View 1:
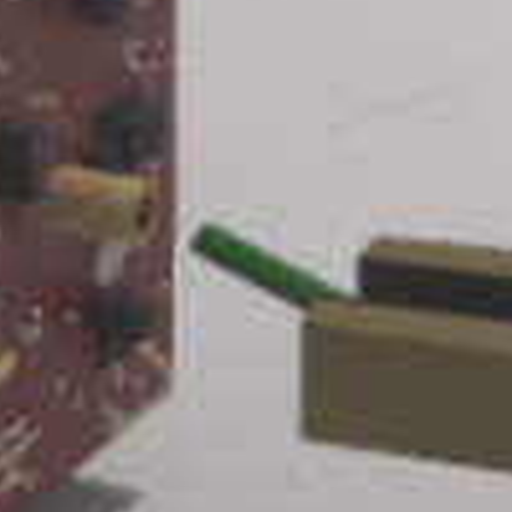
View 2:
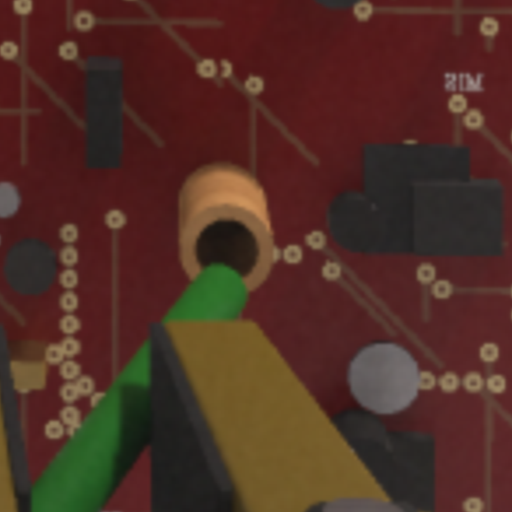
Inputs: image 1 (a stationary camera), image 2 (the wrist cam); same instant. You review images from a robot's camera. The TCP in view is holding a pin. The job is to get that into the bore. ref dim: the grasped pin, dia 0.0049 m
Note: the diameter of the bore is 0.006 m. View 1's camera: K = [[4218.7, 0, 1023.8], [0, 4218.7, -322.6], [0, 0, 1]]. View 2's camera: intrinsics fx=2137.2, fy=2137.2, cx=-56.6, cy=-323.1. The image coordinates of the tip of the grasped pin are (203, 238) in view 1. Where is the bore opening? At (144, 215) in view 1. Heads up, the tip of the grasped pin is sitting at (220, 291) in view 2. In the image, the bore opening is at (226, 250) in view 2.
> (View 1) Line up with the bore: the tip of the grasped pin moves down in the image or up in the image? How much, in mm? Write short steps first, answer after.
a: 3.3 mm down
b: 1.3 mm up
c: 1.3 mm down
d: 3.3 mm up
Tip at (203, 238), bore at (144, 215)
Gap along the axis ≈ 9.6 mm
Pushed straight in, it lands at (141, 224)
Its miss has a component of 9.7 px down in the image
Scale that way ≈ 7.47 px/mm
Offset = 9.7 / 7.47 = 1.3 mm
Final answer: b
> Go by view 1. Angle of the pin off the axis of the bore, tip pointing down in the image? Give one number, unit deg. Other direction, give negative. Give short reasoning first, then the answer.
Tip at (203, 238)
20 mm back along its center line: (309, 294)
If it were straight, that would be at (336, 268)
The difference has a component of 31.2 px down in the image
At about 7.63 px/mm, that's 31.2 / 7.63 = 4.1 mm
Its tail end leans asin(4.1 / 20) = 12° that way, so its tip points up in the image
Final answer: -12
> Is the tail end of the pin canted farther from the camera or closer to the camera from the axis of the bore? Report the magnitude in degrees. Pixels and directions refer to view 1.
13 degrees closer
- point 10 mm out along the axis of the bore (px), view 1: (209, 230)
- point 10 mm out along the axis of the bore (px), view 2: (230, 282)
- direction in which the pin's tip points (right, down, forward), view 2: [0.38, -0.09, 0.92]
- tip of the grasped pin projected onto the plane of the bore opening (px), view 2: (217, 260)
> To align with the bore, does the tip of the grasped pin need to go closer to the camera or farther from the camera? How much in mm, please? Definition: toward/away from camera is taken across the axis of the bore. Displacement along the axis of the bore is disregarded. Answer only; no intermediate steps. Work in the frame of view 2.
0.9 mm closer
